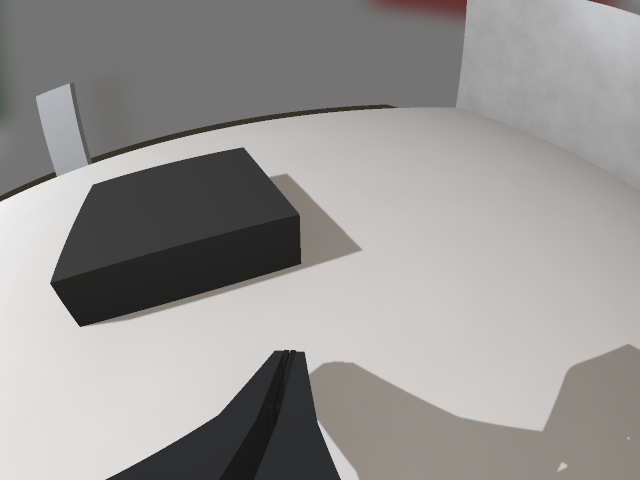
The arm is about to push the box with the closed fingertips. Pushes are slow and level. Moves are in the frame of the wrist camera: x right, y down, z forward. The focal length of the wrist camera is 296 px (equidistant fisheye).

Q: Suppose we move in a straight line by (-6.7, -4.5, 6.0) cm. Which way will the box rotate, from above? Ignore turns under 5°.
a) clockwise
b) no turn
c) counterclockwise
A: b
